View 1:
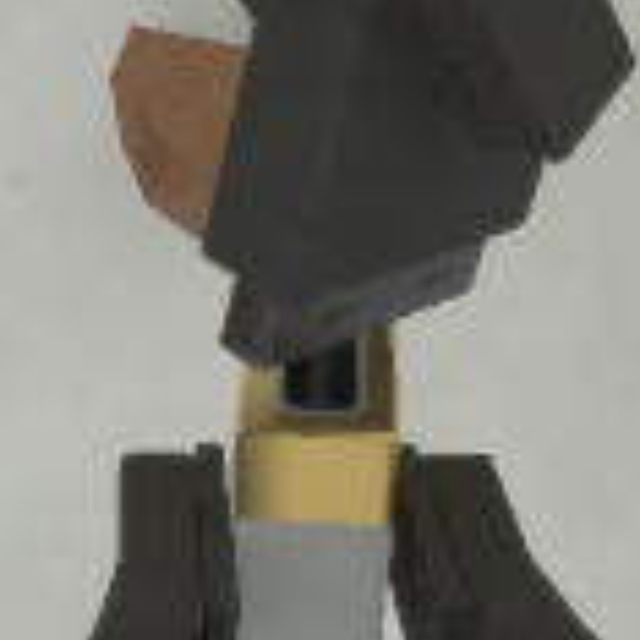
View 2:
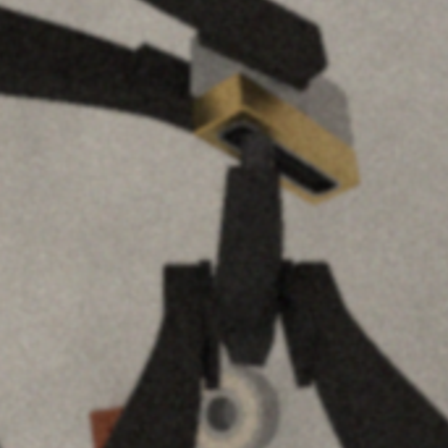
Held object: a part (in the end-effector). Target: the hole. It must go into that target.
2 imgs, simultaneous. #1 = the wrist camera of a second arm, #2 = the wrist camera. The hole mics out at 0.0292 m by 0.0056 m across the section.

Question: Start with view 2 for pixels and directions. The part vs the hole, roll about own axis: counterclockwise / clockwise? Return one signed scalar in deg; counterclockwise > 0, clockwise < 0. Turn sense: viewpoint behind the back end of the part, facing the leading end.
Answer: -37
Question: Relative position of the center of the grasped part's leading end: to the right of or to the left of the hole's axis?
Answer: Left
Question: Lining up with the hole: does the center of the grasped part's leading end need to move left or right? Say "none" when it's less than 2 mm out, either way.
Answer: Right
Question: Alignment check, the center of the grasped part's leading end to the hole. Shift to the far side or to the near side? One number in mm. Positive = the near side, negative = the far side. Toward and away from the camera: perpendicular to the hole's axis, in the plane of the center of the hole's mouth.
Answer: -1.3
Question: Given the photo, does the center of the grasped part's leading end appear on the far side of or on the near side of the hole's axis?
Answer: Near side
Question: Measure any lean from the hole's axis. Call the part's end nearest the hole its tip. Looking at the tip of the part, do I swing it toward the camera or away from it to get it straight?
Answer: Away
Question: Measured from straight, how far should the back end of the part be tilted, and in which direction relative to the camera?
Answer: 7°, toward the camera
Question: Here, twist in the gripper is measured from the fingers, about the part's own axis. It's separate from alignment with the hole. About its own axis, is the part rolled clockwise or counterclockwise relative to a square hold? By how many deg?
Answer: 9° counterclockwise
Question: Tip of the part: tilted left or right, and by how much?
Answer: Right by 9°
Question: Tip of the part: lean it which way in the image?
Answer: Left
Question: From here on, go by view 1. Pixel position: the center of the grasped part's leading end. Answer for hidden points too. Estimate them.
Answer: (353, 315)
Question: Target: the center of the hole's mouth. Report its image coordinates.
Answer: (322, 321)
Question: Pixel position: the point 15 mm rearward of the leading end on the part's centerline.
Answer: (403, 140)
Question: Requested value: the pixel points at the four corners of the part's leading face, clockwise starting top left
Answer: (211, 343), (429, 265), (476, 292), (262, 375)
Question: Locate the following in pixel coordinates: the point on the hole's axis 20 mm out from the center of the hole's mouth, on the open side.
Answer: (333, 83)
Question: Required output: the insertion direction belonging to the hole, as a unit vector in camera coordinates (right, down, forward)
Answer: [0.01, 0.87, 0.50]
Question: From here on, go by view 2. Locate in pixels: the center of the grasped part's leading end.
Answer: (261, 170)
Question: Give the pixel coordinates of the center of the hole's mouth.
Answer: (282, 161)
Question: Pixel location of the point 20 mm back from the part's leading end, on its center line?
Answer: (251, 276)
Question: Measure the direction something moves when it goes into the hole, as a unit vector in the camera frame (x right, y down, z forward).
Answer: [-0.01, -0.88, 0.47]
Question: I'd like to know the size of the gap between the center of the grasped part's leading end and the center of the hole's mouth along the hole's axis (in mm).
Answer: 2.3
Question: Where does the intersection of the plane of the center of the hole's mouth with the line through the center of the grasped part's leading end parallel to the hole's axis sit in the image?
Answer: (260, 159)
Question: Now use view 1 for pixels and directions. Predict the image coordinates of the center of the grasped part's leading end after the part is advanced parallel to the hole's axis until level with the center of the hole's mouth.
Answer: (351, 342)
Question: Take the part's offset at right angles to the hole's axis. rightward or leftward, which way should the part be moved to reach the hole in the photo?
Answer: leftward
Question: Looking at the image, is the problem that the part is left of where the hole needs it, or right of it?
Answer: It's right of it.
